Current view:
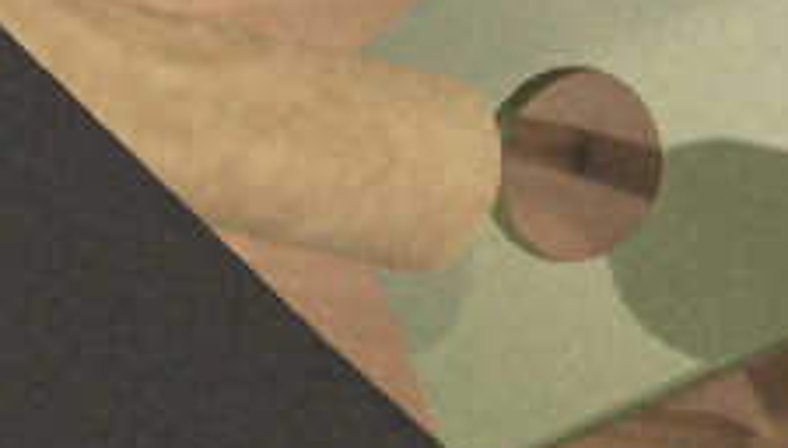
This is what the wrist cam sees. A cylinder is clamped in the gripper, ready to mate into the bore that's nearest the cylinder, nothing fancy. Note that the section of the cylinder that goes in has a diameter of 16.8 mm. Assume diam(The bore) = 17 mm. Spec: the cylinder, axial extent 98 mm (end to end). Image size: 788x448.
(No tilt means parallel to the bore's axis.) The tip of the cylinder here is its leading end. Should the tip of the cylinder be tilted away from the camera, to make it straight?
Yes
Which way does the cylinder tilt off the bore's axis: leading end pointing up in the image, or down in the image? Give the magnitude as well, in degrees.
down, 2 deg
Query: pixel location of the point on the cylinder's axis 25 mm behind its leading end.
(127, 105)
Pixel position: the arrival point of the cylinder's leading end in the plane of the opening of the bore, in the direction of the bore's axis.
(587, 205)
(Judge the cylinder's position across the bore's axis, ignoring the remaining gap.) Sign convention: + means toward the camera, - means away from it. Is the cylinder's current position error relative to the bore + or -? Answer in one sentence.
The error is +.
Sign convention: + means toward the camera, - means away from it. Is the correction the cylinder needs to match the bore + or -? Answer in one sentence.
The correction is -.
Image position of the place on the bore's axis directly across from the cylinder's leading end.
(401, 132)
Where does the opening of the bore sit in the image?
(564, 163)
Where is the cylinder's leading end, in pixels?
(420, 173)
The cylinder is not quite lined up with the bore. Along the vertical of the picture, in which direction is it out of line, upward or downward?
Downward
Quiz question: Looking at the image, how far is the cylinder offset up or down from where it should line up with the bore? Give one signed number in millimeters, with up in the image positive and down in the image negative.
-3.1 mm
